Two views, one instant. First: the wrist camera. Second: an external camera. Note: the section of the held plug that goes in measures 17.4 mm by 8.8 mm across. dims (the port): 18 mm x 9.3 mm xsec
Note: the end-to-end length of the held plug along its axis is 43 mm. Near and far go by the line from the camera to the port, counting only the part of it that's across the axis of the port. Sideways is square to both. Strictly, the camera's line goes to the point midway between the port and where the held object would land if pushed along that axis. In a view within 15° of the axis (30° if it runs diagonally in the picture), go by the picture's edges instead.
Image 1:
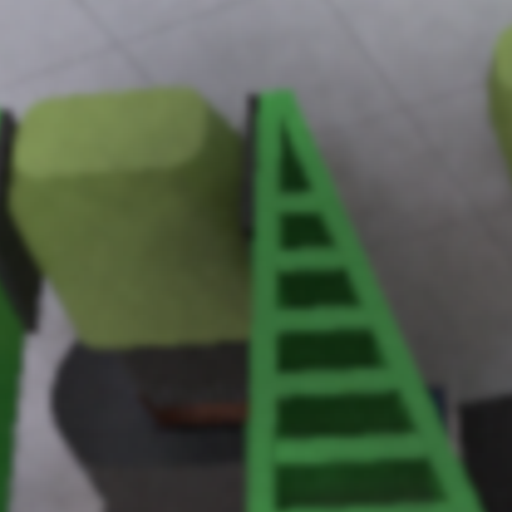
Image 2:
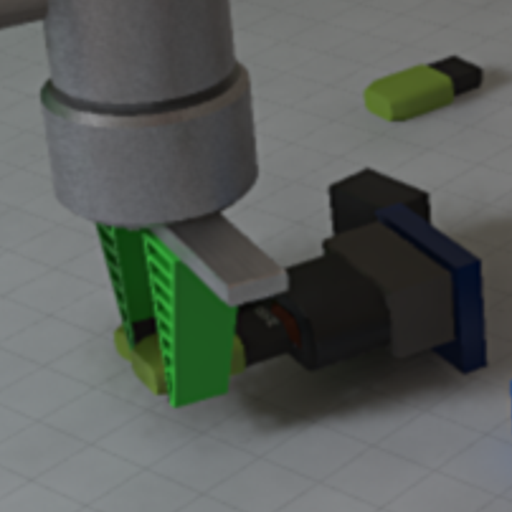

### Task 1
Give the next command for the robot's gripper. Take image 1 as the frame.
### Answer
It's lined up and straight, so push it straight in.
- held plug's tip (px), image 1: x=208, y=371
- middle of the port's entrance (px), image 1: x=214, y=386
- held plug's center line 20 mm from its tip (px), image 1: x=166, y=273
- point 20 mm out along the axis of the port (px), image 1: x=174, y=293
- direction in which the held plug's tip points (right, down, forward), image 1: [0.06, 0.67, 0.74]
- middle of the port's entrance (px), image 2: x=285, y=323
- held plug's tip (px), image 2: x=275, y=327
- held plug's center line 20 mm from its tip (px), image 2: x=214, y=347
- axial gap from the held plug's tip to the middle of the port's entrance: 3.4 mm
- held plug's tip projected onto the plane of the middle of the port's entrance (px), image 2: x=285, y=323
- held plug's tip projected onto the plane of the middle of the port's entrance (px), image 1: x=214, y=385

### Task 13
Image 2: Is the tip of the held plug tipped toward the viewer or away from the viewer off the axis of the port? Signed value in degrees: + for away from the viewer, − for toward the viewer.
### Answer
0
